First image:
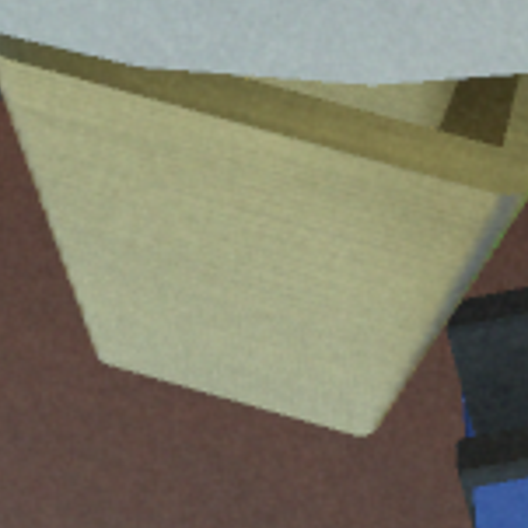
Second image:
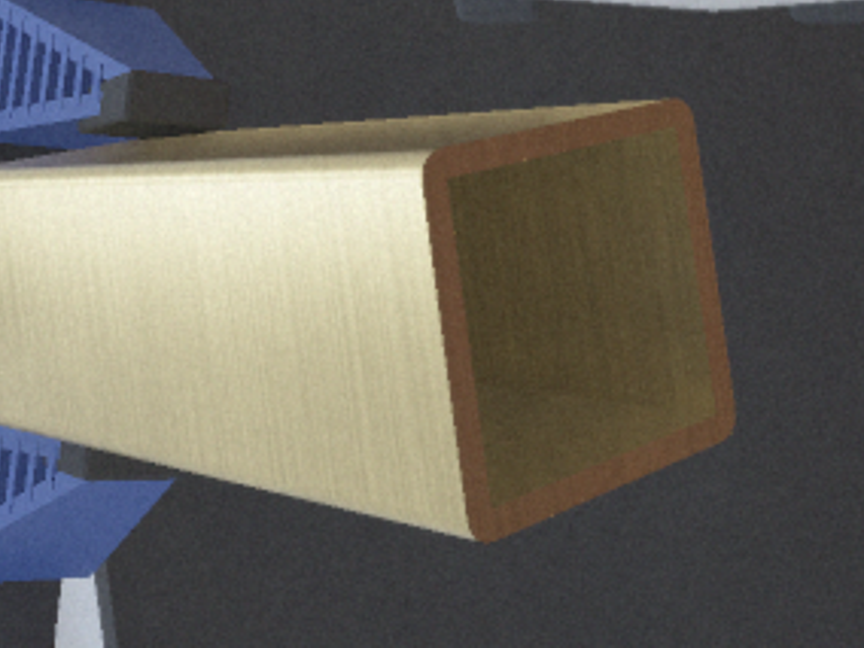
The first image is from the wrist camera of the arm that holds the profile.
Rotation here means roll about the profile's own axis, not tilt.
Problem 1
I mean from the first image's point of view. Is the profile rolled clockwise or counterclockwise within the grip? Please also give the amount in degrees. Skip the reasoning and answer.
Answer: Clockwise, 15°
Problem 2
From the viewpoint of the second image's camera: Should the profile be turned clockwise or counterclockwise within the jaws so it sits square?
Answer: Clockwise
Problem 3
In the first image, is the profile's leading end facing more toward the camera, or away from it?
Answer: Away
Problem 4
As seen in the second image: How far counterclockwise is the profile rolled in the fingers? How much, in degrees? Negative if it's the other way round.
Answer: 15
